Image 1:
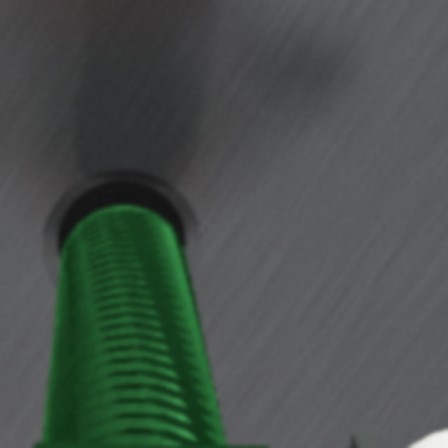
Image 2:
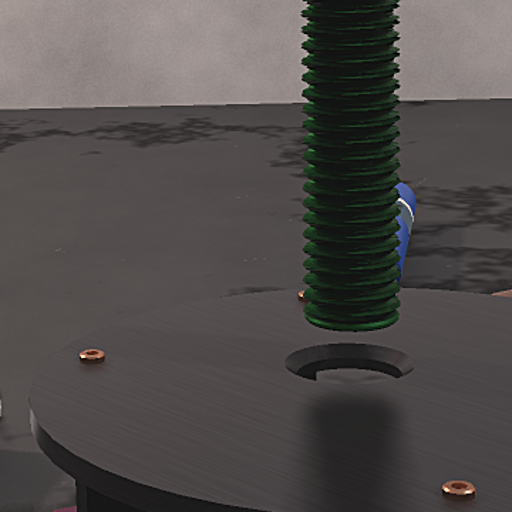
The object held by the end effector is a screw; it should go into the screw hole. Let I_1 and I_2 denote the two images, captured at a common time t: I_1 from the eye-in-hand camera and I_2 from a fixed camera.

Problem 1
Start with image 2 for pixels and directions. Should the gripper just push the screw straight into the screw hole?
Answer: Yes. It's lined up and straight, so slide it straight in.

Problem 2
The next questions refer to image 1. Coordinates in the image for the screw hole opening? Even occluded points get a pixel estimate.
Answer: (122, 247)

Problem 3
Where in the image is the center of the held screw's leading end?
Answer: (123, 263)

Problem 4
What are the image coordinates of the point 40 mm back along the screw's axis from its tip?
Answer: (131, 406)

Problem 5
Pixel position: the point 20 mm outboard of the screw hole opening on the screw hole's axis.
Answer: (124, 302)

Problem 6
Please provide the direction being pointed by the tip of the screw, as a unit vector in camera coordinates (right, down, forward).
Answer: [0.00, -0.22, 0.98]

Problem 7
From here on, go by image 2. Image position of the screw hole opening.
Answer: (349, 362)

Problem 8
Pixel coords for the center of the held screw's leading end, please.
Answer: (351, 318)

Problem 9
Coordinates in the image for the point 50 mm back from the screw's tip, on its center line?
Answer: (350, 14)

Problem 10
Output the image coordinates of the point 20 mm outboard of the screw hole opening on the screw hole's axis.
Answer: (348, 245)

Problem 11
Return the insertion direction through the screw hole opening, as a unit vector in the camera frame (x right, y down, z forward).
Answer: [0.04, 0.98, 0.21]

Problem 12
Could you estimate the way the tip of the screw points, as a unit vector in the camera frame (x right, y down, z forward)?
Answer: [0.04, 0.98, 0.21]

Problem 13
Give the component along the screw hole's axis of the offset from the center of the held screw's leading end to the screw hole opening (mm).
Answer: 8 mm

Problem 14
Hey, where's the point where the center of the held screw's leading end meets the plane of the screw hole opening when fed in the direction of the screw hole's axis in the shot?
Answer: (352, 363)

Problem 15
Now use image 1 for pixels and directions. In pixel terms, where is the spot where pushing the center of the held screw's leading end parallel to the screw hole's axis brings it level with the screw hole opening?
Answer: (122, 244)
